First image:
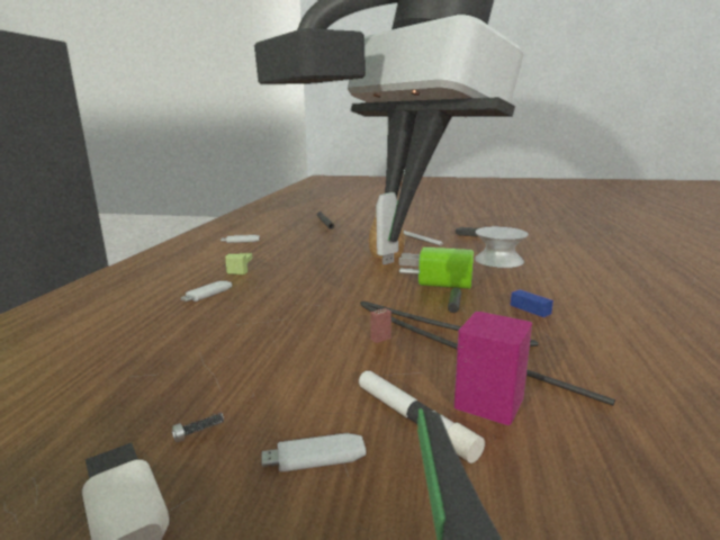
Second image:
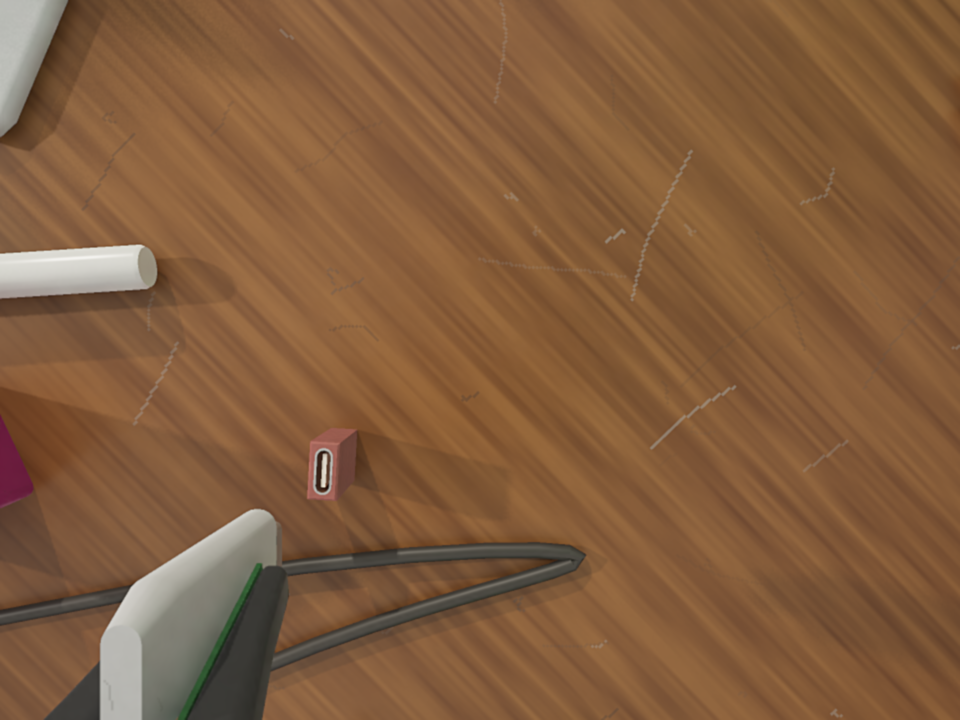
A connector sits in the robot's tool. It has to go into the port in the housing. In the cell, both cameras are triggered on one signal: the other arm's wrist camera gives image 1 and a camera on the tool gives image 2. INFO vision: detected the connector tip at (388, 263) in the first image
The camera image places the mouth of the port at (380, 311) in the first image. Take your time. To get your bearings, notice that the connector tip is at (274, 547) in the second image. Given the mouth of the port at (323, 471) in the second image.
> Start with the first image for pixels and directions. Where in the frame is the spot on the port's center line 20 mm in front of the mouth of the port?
(380, 282)

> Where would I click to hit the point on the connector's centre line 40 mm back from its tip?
(387, 200)

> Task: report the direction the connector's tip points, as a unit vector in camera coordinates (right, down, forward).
[0.03, 0.94, 0.35]

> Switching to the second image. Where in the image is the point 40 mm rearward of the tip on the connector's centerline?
(142, 663)

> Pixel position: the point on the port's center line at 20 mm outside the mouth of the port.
(296, 495)

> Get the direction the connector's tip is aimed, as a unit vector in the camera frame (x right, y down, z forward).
[0.02, 0.00, 1.00]

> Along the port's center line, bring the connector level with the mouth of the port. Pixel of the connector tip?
(322, 497)

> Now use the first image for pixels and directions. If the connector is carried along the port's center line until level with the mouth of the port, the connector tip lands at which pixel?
(387, 309)

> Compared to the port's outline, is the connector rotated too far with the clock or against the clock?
against

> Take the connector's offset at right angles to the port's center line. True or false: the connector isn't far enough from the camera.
False

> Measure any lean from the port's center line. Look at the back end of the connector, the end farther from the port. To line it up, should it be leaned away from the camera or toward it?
Away

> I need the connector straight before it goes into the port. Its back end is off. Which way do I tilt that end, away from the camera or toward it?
Away from the camera.

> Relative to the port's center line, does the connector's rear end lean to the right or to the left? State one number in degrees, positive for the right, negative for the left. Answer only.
-1.0

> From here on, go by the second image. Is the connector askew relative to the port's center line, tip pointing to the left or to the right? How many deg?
right, 0.9°

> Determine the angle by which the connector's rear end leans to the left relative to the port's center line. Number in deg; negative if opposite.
+0.9
